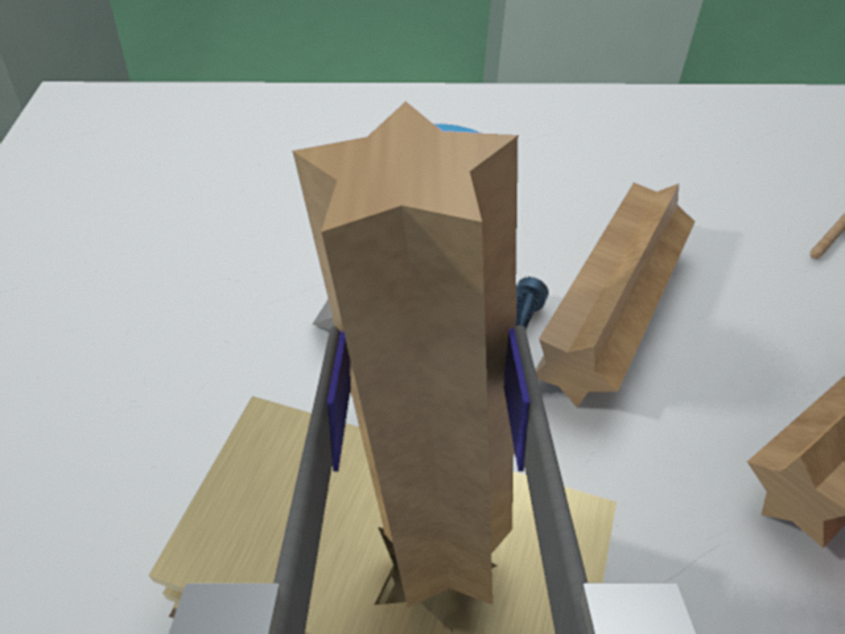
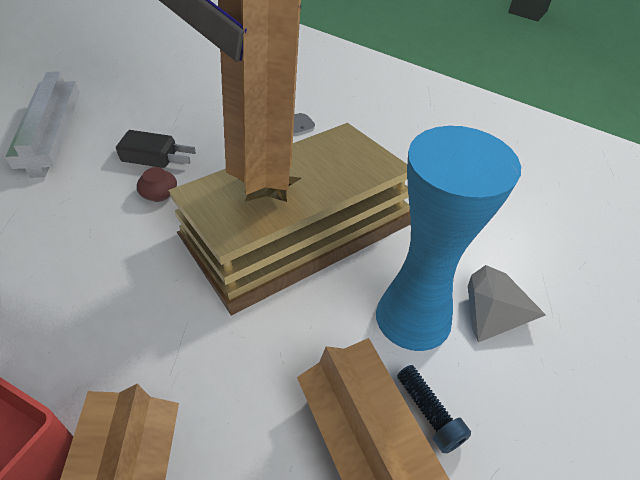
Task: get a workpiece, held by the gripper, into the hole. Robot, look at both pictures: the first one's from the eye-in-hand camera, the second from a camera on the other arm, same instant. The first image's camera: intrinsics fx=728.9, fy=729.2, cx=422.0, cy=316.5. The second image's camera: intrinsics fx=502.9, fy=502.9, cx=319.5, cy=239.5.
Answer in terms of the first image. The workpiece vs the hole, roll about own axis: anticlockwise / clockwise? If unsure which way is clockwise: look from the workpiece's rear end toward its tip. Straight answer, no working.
Anticlockwise
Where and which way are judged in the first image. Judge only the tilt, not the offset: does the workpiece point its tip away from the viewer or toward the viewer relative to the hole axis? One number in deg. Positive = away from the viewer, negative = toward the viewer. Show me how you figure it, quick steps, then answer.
Tip at (449, 551)
50 mm back along its center line: (439, 468)
If it were straight, that would be at (454, 480)
The difference has a component of 11.2 px away from the viewer
At about 3.21 px/mm, that's 11.2 / 3.21 = 3.5 mm
Its rear end leans asin(3.5 / 50) = 4° that way, so its tip points toward the viewer
So: -4
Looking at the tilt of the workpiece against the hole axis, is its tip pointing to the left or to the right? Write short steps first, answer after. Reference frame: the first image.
Tip at (449, 551)
50 mm back along its center line: (439, 468)
If it were straight, that would be at (454, 480)
The difference has a component of 15.2 px to the left
At about 3.56 px/mm, that's 15.2 / 3.56 = 4.3 mm
Its rear end leans asin(4.3 / 50) = 5° that way, so its tip points to the right
So: Right
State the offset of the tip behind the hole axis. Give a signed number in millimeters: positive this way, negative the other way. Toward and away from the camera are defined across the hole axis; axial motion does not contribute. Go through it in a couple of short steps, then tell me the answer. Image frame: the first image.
The first image: tip at (449, 551), hole at (430, 565)
The second image: tip at (261, 175), hole at (268, 184)
Let g be the gap along the axis, d the offset away from the first image's camera, and s the offset to the right in the first image
s ≈ 6.1 mm
In the first image it looks 4.5 mm out along the axis: 0.36 g + 0.93 d - 0.03 s = 4.5
In the second image it looks 5.9 mm out along the axis: 0.81 g - 0.45 d - 0.39 s = 5.9
Solving: g = 10.7 mm, d = 0.9 mm
So: 0.9
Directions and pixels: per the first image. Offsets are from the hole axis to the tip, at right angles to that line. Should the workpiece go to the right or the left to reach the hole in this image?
The left
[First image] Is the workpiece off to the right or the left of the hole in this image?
The right
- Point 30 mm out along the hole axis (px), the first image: (431, 528)
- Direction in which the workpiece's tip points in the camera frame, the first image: [0.08, 0.70, 0.71]
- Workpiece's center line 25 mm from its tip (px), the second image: (261, 142)
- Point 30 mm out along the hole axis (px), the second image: (264, 145)
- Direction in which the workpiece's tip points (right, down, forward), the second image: [-0.09, 0.74, 0.67]
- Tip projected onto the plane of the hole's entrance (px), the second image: (263, 189)
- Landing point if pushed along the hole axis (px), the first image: (448, 563)
